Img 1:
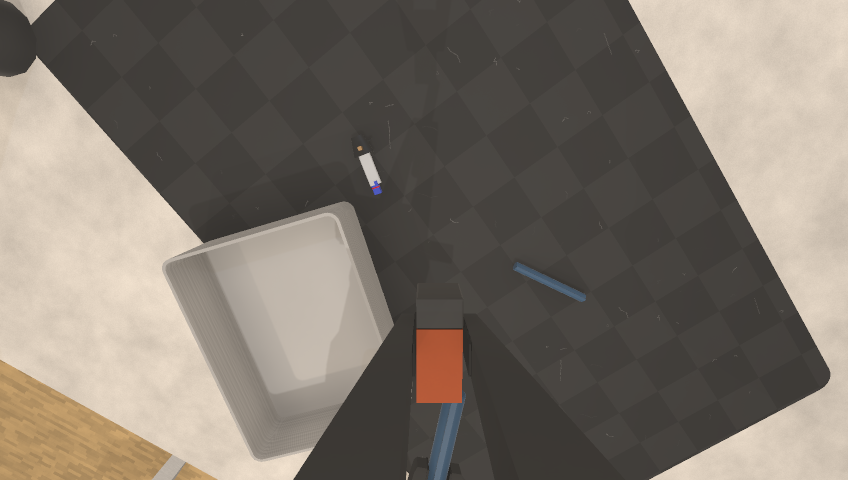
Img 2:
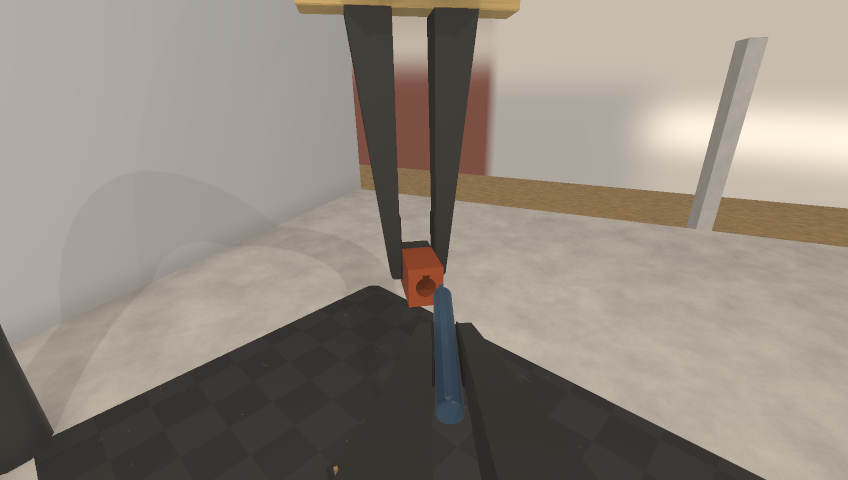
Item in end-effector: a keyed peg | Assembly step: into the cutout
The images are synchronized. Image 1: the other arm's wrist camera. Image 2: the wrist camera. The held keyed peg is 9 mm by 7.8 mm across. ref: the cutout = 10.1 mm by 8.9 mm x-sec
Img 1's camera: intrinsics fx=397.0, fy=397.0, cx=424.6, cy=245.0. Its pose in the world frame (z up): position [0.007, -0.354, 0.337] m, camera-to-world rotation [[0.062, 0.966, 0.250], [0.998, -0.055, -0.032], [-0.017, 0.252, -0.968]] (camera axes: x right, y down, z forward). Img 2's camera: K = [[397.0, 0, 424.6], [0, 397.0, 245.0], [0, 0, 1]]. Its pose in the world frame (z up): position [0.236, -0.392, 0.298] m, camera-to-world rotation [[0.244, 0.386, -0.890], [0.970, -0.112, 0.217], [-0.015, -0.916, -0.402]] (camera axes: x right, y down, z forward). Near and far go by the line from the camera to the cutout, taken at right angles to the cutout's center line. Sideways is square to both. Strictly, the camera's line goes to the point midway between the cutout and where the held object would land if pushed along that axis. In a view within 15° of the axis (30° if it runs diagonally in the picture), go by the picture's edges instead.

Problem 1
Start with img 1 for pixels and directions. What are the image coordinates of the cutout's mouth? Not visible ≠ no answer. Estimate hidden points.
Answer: [438, 388]
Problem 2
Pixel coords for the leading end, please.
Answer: [455, 391]
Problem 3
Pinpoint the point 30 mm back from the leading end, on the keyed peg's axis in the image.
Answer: [439, 463]
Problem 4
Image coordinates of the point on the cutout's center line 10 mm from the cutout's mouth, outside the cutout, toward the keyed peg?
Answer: [438, 414]
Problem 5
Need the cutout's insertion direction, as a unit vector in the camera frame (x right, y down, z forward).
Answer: [0.00, -0.98, -0.18]
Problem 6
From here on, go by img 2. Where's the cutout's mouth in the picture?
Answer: [426, 287]
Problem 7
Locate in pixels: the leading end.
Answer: [442, 294]
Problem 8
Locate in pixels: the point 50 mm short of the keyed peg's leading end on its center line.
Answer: [447, 367]
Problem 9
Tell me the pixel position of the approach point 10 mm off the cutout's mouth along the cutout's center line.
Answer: [430, 298]
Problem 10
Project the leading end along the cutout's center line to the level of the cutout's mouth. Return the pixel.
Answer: [440, 291]
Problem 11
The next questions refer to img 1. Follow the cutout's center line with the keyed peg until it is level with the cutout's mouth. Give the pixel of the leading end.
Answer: [455, 384]
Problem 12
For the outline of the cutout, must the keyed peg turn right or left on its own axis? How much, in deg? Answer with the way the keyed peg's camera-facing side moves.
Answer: right, 6.5°
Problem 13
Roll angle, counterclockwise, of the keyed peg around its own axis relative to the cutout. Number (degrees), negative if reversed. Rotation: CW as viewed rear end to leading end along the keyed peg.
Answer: 6.5
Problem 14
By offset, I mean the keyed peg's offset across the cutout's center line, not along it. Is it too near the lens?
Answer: No
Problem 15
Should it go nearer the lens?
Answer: Yes
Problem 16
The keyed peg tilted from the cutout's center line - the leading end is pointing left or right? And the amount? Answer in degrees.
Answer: right, 11.2°
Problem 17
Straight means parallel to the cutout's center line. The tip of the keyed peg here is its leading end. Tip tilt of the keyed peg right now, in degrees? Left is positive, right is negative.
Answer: -11.2°
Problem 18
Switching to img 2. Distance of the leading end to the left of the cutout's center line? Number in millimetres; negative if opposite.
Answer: -5
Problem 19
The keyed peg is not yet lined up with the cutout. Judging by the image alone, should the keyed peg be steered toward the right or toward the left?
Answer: Toward the left
